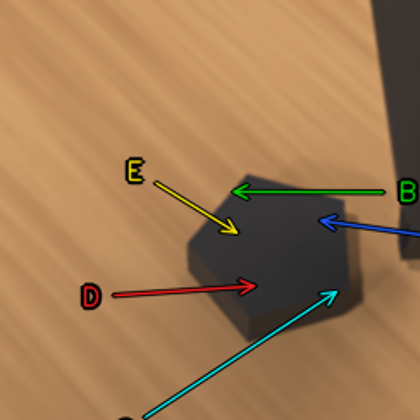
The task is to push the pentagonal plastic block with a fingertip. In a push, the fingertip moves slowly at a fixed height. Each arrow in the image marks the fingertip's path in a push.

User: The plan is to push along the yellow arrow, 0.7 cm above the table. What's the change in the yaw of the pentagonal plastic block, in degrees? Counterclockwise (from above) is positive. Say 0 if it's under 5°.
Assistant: 0
